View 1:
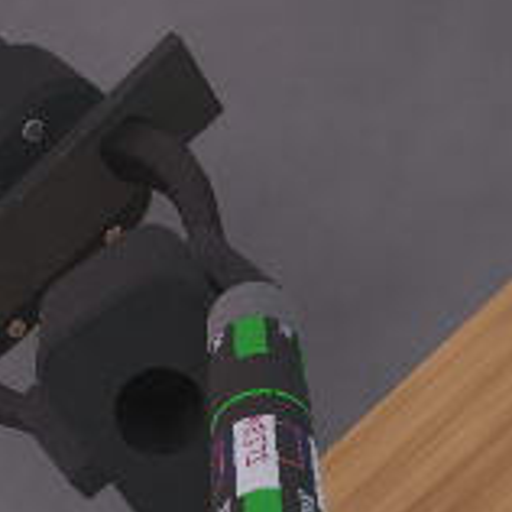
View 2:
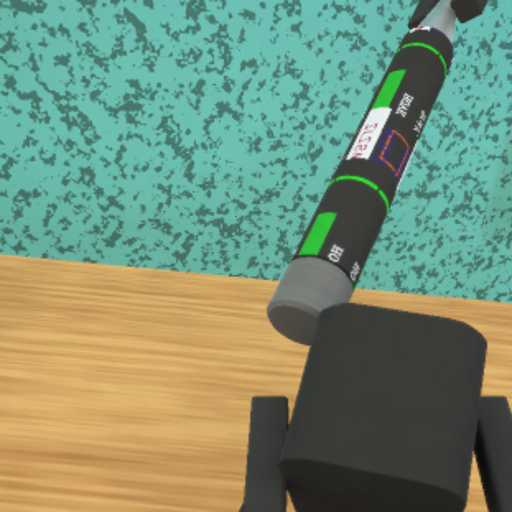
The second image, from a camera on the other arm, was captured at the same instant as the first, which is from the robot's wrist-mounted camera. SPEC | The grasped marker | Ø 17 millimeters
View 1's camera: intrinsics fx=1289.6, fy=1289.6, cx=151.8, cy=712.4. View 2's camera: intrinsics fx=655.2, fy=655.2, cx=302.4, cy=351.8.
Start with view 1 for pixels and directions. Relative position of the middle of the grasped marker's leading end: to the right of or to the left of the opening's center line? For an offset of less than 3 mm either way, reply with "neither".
Right

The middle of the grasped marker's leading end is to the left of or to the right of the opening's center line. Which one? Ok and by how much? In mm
20.9 mm right

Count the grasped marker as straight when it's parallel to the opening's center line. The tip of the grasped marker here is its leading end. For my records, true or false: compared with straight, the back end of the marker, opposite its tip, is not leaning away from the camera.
False

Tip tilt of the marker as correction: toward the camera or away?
As correction, the tip should be tilted 7° away from the camera.

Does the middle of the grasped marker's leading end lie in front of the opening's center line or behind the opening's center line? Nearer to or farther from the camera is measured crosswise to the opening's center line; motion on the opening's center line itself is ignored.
In front

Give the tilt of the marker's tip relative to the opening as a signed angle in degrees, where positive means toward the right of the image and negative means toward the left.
+5°

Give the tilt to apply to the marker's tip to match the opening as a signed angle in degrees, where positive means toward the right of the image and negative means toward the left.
-5°

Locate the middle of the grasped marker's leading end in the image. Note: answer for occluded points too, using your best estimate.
(253, 322)

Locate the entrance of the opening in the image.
(160, 412)

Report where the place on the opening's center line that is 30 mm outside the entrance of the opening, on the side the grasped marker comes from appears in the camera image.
(168, 479)

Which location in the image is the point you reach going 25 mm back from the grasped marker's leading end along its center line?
(258, 389)

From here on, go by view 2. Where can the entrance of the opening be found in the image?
(402, 363)

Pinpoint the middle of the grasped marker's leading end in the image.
(298, 326)

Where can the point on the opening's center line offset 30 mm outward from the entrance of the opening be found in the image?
(422, 257)

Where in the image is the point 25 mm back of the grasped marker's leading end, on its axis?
(335, 247)

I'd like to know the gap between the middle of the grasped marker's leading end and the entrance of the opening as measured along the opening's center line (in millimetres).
2.0

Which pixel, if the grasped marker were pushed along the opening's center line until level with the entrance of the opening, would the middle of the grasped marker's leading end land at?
(296, 334)

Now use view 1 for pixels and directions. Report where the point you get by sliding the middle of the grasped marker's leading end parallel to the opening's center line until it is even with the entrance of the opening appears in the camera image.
(251, 319)

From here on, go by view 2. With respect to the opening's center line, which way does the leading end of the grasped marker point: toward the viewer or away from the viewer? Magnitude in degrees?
3 deg toward

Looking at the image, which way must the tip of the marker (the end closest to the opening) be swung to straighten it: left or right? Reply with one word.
right

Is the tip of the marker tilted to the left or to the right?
The tip is tilted to the left.
